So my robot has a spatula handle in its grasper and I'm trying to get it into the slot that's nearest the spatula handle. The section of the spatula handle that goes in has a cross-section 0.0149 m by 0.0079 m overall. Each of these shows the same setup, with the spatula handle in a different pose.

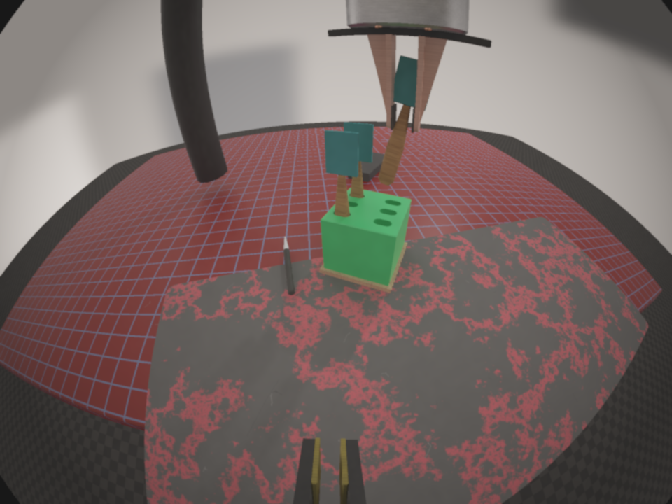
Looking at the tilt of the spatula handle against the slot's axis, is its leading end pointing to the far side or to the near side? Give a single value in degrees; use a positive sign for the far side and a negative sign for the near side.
3
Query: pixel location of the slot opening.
(388, 211)
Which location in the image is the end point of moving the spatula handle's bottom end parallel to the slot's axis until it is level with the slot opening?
(382, 211)

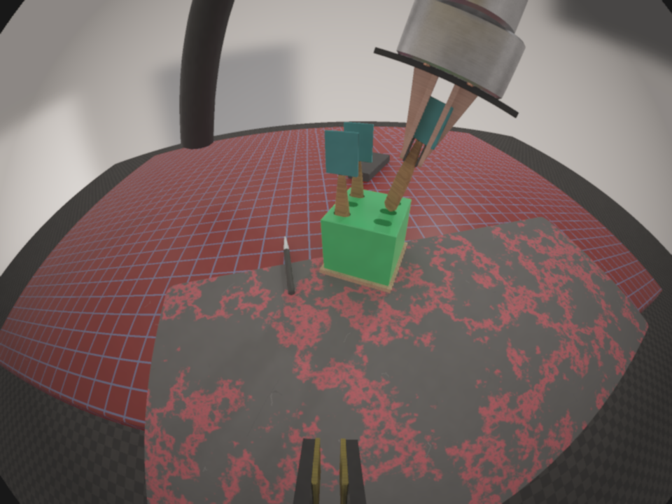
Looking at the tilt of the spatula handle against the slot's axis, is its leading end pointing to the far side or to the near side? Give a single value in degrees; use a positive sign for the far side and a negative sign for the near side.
4
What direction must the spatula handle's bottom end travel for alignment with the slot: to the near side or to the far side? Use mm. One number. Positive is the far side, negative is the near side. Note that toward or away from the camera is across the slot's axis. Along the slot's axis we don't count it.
-1.8
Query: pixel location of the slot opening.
(388, 211)
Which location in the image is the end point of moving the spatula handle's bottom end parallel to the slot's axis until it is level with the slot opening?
(388, 211)
